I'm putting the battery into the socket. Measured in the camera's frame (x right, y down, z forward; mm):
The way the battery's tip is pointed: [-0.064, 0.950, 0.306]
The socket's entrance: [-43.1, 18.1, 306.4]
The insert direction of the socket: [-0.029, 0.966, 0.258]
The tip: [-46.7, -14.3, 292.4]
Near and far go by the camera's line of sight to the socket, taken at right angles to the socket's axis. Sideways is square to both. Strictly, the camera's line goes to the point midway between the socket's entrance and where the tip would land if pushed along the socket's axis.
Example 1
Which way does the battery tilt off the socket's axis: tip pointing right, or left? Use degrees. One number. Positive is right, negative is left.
-2

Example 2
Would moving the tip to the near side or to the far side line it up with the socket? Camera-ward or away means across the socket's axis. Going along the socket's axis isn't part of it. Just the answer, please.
Far side

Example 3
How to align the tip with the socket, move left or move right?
Right

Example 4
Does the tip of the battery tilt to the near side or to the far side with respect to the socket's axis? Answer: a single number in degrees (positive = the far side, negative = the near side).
3
